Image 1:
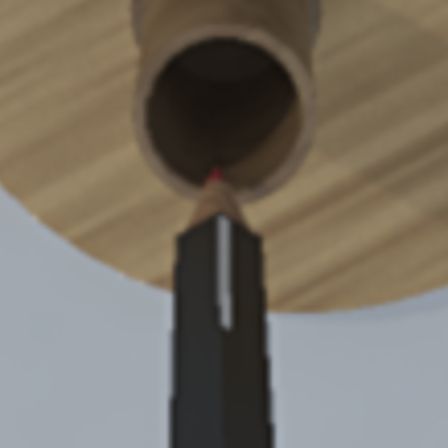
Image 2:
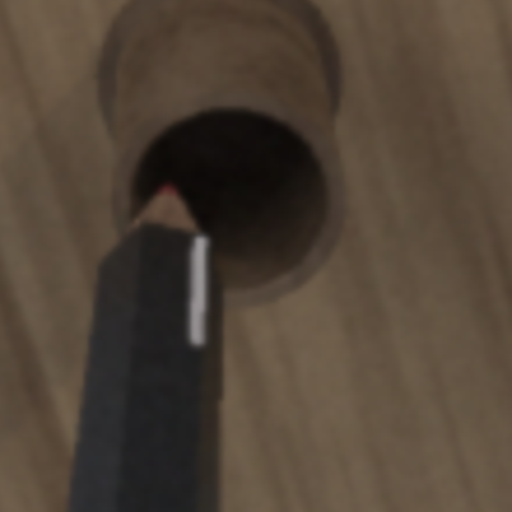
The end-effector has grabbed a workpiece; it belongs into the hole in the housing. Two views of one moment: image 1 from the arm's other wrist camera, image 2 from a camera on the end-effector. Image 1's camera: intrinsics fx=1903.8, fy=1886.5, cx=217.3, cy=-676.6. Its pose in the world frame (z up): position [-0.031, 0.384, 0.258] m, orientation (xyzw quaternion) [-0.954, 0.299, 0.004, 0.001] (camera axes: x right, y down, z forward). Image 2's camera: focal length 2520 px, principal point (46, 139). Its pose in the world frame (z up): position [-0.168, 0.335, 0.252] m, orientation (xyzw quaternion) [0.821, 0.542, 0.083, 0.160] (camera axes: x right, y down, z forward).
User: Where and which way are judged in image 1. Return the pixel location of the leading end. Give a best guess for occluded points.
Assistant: (217, 173)
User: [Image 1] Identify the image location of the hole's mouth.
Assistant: (224, 115)
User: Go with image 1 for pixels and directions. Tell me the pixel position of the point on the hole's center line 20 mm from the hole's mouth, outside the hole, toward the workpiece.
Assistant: (223, 194)
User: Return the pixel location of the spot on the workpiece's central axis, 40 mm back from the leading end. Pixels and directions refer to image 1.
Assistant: (219, 379)
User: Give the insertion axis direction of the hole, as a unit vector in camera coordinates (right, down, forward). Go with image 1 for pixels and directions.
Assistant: [0.01, 0.00, 1.00]
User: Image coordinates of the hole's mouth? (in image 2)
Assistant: (229, 203)
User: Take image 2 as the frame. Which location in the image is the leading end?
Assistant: (168, 190)
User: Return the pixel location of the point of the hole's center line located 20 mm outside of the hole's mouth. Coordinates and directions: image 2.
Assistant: (236, 293)
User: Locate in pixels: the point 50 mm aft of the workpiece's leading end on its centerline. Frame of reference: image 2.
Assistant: (148, 454)
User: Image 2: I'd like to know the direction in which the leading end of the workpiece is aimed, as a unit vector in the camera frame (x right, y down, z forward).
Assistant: [0.07, -0.36, 0.93]
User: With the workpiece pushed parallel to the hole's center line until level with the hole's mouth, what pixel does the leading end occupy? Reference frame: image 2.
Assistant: (167, 181)
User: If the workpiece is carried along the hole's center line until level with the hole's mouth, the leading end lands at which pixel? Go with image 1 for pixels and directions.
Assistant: (217, 165)
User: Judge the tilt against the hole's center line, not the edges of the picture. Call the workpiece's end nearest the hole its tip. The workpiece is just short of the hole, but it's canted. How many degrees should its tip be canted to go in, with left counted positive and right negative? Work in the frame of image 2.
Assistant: +2°
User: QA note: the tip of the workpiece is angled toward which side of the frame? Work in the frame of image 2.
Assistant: Right
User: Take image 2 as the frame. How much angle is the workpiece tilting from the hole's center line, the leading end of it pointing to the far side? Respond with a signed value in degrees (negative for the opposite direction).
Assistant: 0
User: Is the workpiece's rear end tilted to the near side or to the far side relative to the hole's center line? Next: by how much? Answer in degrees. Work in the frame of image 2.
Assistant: 0°
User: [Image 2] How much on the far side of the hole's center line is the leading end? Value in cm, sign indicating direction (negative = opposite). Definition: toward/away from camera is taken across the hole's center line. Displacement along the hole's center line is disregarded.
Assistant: -0.24
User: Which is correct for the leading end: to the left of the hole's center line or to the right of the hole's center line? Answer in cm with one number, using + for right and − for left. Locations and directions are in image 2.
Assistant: -0.55
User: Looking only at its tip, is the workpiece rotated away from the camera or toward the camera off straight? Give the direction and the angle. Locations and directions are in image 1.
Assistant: Toward the camera, 2°
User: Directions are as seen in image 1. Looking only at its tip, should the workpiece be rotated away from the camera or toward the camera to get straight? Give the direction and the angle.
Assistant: Away from the camera, 2°
